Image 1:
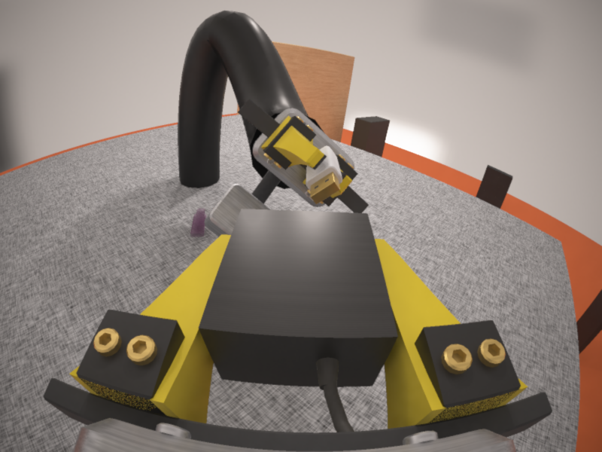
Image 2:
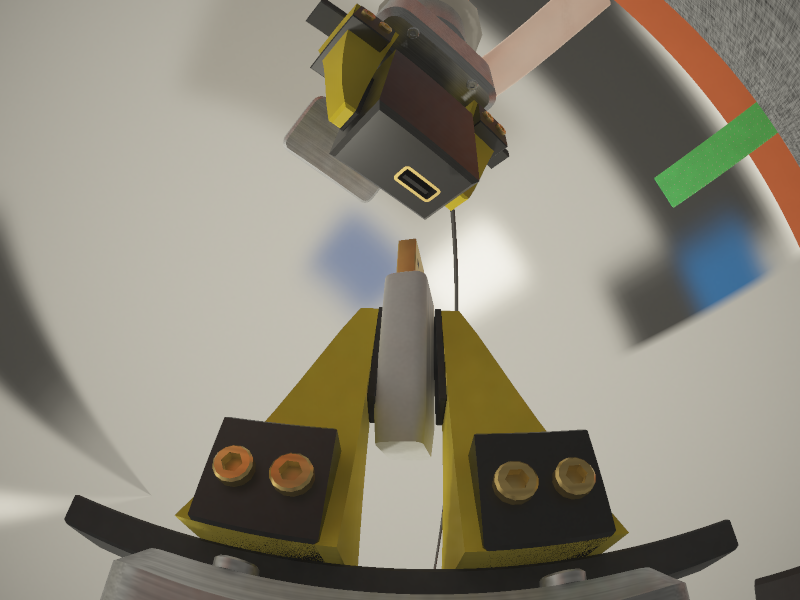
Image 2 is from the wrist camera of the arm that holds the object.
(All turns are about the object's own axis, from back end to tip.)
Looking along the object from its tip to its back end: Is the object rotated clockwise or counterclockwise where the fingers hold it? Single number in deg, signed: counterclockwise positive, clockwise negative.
-12
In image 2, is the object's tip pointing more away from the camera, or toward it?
away
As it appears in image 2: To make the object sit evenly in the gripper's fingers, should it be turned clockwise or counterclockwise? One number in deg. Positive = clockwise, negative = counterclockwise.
12
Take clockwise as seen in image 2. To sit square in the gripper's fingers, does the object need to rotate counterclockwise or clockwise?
clockwise
